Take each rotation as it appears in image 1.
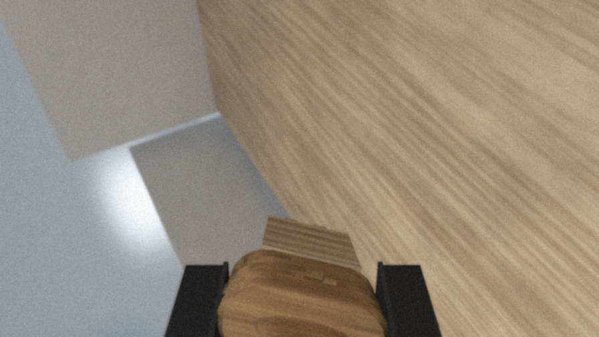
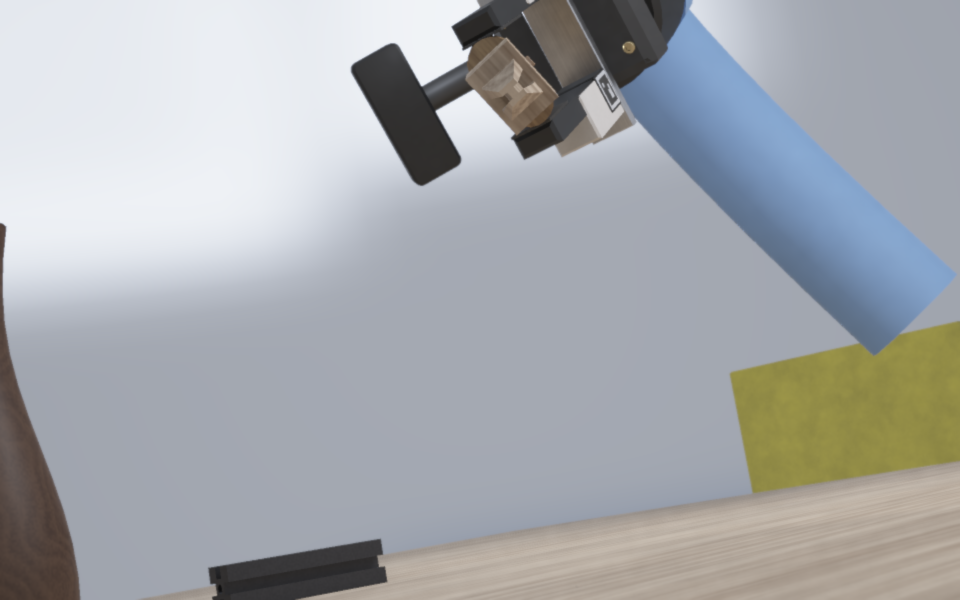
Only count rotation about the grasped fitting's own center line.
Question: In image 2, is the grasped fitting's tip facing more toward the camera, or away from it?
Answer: toward
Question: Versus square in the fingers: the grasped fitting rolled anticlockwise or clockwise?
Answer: clockwise
